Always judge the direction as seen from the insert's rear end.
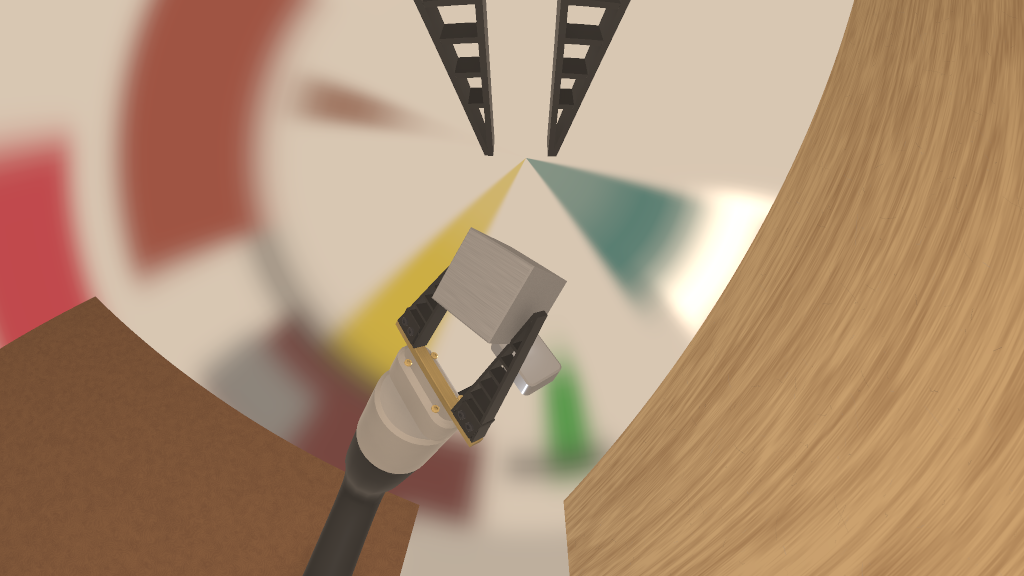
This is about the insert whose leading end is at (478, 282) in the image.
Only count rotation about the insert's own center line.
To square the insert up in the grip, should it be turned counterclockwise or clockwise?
Counterclockwise
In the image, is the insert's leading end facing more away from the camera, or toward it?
Toward
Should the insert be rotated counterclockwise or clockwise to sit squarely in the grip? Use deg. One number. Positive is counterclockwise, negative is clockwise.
17
